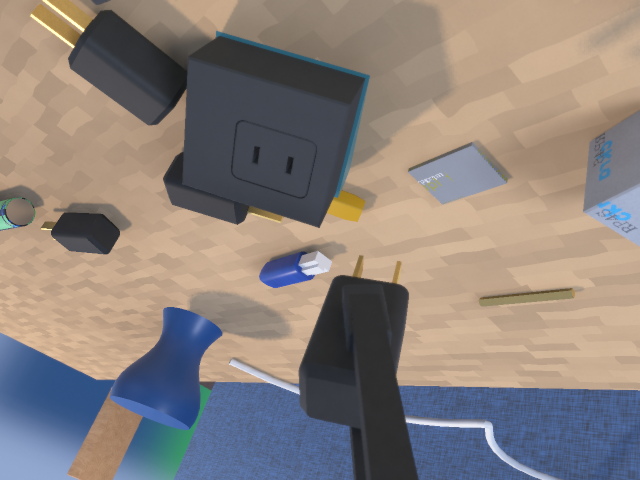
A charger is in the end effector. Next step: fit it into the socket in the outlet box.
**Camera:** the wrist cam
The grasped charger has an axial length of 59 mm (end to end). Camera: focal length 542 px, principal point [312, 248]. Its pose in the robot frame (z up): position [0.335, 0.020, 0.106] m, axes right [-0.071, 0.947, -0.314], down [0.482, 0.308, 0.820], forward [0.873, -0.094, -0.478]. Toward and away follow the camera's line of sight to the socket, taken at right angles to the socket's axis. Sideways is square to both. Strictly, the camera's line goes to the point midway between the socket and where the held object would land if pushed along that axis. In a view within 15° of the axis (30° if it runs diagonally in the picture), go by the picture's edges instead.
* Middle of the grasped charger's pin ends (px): [379, 265]
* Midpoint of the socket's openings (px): [272, 160]
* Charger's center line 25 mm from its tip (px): [366, 314]
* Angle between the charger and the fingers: 16°
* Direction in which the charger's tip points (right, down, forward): [0.26, -0.57, 0.78]
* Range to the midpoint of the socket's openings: 19.6 cm
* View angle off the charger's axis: 38°
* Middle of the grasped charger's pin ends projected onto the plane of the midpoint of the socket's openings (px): [388, 233]

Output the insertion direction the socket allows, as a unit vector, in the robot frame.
[0.39, 0.00, -0.92]

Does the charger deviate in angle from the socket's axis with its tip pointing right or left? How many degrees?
0°

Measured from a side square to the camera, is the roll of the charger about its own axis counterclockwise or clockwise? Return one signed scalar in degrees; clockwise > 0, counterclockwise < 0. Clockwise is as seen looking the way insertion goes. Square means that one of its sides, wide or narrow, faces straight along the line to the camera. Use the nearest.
-9

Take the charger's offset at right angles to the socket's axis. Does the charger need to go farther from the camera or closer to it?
Closer to the camera, by 7 mm.

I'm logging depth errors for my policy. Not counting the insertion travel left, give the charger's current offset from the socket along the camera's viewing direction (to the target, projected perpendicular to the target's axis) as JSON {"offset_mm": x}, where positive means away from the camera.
{"offset_mm": 7}

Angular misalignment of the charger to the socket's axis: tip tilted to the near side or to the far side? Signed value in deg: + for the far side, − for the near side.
0

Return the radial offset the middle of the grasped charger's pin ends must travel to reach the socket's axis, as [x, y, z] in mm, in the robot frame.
[-13.8, -47.3, -5.8]

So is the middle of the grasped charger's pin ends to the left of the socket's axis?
No

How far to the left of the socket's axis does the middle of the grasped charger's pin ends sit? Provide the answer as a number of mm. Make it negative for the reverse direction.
-49

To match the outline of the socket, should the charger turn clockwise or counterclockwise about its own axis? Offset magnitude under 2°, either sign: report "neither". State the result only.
Clockwise

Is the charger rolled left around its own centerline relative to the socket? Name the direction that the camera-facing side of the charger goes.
Yes

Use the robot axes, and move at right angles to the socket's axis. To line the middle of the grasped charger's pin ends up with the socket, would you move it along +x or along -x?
-x
